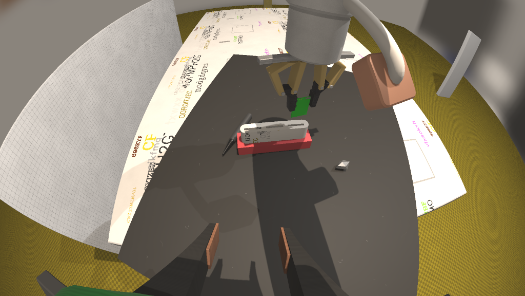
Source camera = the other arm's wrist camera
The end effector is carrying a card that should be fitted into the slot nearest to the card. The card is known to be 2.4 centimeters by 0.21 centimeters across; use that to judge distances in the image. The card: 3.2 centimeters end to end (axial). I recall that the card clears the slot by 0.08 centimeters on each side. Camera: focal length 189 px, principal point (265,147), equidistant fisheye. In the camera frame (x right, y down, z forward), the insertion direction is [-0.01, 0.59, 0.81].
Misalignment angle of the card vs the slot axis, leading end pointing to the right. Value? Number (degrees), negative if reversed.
-1.4
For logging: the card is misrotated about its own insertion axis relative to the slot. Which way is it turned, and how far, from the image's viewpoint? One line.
counterclockwise 12.2 degrees
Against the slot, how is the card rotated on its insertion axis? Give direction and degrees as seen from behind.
Anticlockwise 12.2°
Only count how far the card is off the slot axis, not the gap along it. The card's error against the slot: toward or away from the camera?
Toward
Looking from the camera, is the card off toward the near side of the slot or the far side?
Near side
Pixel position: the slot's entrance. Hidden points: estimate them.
(295,124)
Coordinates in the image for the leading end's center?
(298,115)
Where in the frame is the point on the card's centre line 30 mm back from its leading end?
(302,99)
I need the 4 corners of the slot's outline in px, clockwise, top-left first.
(287,124), (303,123), (304,125), (287,126)
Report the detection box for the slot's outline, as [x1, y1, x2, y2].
[287, 123, 304, 126]
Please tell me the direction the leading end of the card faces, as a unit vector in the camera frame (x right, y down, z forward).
[-0.04, 0.60, 0.80]
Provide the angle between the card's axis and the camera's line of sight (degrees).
47.6°
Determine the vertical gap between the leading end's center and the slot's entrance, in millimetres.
24.1 mm
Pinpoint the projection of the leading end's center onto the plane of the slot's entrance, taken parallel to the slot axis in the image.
(296,127)
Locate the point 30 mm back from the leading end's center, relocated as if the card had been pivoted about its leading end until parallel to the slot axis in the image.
(301,99)
